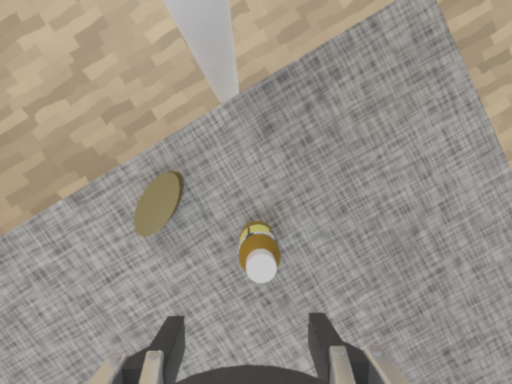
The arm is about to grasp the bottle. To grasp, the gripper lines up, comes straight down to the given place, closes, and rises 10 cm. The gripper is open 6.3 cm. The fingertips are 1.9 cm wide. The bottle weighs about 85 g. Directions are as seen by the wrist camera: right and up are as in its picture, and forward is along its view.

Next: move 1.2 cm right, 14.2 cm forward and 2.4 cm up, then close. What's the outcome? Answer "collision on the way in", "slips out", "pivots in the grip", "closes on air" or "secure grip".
slips out

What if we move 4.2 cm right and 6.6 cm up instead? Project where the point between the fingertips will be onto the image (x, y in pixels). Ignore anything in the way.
[329, 201]

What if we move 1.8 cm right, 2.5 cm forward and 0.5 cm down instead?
[277, 319]

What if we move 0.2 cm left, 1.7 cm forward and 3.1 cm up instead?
[245, 262]
